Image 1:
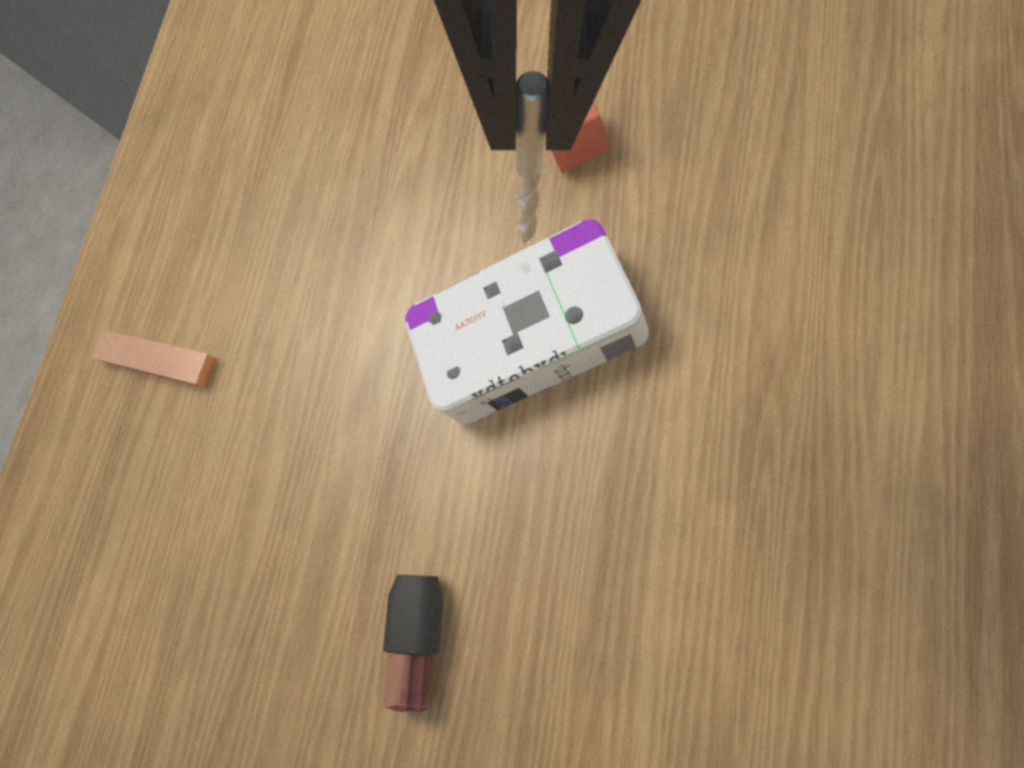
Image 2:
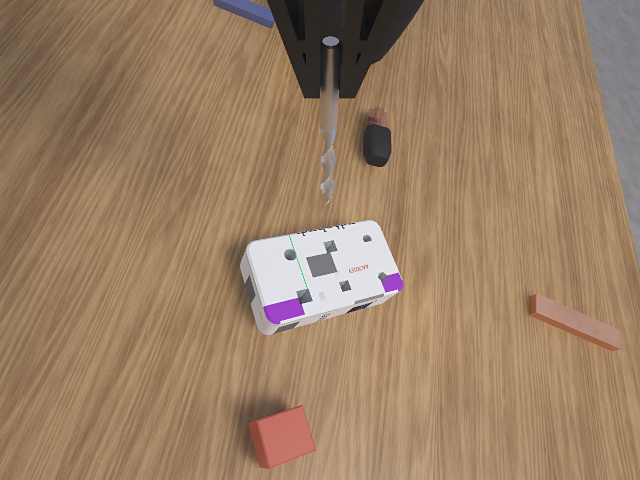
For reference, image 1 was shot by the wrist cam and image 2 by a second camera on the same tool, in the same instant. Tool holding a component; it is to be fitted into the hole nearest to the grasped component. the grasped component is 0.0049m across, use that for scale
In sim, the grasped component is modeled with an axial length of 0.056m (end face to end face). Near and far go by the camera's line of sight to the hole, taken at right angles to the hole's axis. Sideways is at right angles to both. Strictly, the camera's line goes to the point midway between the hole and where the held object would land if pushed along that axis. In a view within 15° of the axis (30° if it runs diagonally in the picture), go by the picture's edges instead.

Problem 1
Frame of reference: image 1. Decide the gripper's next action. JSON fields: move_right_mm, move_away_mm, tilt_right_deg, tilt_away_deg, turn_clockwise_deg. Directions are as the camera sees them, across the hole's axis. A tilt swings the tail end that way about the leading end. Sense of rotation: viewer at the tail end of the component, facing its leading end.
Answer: {"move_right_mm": 0.0, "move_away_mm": 0.0, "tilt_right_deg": -12, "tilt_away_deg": 15, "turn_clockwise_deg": 0}
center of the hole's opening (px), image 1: (573, 315)
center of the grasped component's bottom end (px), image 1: (525, 233)
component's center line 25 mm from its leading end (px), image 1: (527, 182)
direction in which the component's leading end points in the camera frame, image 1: [0.00, 0.17, 0.99]
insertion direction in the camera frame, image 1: [0.31, 0.29, 0.91]
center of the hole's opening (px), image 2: (290, 254)
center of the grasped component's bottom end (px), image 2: (326, 197)
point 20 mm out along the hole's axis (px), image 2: (302, 234)
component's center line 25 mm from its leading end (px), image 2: (328, 142)
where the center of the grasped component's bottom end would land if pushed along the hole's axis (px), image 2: (290, 254)
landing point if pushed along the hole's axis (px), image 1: (573, 315)

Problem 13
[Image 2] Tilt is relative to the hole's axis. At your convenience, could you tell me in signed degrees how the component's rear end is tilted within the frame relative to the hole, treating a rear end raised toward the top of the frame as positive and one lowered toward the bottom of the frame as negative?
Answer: +8°

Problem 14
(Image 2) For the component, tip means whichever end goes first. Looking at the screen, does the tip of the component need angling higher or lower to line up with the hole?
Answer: Higher
